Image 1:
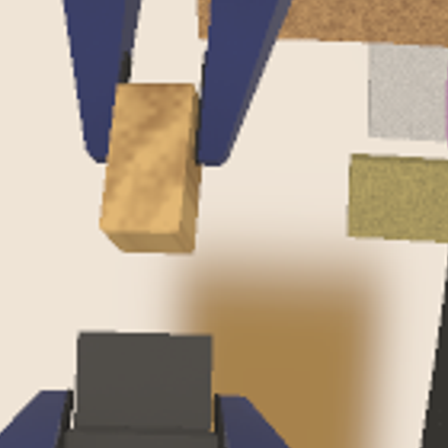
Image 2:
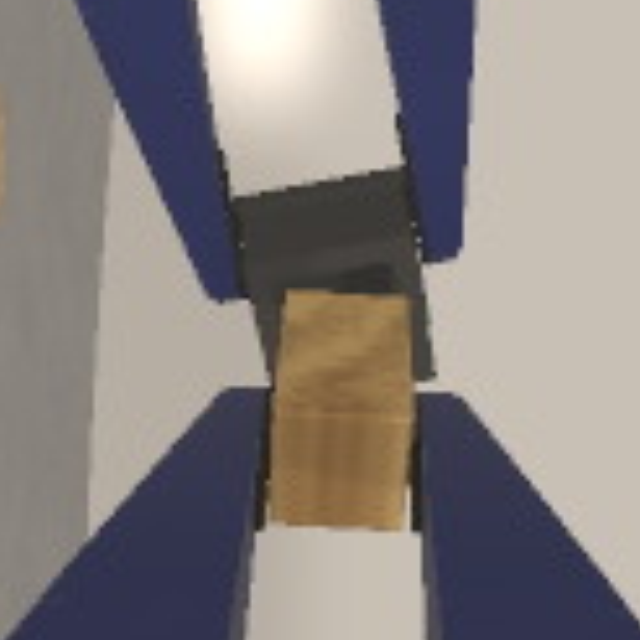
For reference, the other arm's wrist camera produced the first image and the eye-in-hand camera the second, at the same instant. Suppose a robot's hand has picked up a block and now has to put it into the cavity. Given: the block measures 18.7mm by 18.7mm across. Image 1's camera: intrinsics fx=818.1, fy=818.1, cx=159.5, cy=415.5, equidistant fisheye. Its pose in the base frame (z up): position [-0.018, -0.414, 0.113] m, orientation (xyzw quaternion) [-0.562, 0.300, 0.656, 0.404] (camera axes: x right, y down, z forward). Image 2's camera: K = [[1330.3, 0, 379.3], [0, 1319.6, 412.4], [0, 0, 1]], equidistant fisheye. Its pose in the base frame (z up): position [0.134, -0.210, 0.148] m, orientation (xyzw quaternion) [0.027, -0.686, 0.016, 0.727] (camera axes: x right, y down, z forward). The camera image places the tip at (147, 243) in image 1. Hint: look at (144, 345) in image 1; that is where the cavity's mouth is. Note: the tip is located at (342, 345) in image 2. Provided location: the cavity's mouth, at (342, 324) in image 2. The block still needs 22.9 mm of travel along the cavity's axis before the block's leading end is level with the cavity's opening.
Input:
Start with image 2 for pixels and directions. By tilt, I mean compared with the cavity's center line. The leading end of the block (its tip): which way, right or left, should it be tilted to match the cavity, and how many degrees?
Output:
Left, 4.3°

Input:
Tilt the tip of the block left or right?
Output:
Left

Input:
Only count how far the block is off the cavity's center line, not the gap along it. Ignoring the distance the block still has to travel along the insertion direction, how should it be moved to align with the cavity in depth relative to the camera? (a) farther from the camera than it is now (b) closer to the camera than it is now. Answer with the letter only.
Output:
a

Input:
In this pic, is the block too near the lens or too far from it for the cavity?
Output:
Too near

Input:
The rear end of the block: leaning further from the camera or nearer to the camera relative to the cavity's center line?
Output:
Nearer

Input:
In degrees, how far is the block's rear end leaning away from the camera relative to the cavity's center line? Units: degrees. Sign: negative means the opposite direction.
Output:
-2.5

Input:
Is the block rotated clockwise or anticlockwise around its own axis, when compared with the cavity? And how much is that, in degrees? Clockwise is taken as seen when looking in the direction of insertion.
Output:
Clockwise, 13.8 degrees

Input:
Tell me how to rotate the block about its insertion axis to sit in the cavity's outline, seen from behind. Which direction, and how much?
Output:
Counterclockwise, 13.8 degrees

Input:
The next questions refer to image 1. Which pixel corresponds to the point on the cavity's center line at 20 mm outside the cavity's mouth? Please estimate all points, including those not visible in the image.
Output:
(147, 265)

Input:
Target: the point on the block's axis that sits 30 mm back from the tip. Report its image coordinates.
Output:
(160, 127)

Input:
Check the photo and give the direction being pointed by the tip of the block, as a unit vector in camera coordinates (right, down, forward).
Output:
[-0.10, 0.99, -0.06]

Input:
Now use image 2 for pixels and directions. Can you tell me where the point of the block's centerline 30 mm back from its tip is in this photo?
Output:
(340, 444)

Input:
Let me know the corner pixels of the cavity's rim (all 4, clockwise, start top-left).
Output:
(275, 285), (388, 264), (406, 361), (297, 381)

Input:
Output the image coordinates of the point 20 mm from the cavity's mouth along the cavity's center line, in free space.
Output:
(350, 382)

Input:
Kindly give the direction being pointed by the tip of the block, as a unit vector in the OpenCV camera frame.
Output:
[-0.01, -0.51, 0.86]

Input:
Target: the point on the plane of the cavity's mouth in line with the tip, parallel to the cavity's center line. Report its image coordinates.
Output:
(334, 280)

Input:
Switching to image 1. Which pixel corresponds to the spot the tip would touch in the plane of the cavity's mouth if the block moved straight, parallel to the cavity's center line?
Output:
(144, 338)

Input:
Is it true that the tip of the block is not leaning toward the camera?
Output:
Yes

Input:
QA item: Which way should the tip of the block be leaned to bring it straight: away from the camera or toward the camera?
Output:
The tip should be leaned 2.7° toward the camera.
